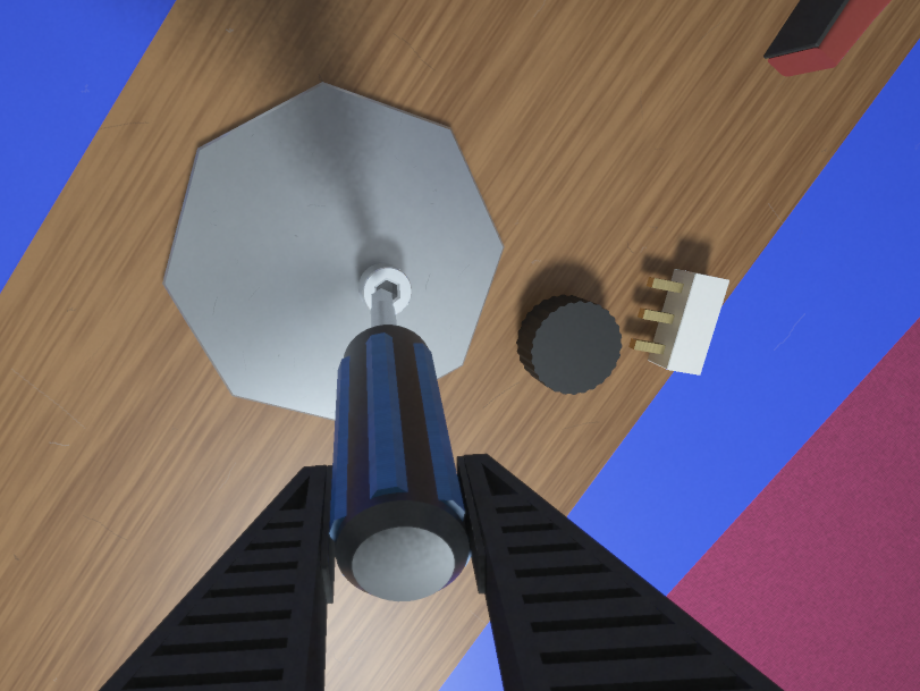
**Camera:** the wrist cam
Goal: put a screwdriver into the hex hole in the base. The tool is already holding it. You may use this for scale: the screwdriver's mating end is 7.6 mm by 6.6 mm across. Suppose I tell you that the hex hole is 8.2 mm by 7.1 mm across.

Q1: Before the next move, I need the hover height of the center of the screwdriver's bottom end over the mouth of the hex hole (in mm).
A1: 9.6
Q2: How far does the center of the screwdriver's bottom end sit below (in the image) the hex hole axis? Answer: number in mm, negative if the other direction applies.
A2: 0.3
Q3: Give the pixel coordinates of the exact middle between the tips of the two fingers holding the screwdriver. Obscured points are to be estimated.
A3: [395, 477]
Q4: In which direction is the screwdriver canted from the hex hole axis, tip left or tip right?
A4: right
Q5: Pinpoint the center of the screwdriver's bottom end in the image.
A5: [381, 298]
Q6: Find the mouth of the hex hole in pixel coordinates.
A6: [387, 292]
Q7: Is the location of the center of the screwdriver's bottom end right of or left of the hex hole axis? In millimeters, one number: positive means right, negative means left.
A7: -3.9
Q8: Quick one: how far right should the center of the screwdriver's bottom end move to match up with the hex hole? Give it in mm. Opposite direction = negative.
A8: 3.9
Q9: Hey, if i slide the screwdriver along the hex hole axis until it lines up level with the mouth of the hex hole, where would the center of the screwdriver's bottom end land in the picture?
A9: [376, 293]
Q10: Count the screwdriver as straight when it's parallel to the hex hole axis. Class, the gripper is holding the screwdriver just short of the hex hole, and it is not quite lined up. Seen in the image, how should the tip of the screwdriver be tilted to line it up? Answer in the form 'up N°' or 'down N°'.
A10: down 14°
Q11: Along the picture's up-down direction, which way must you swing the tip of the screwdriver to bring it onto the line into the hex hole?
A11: Downward
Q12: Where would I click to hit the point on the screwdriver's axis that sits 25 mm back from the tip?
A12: [384, 333]
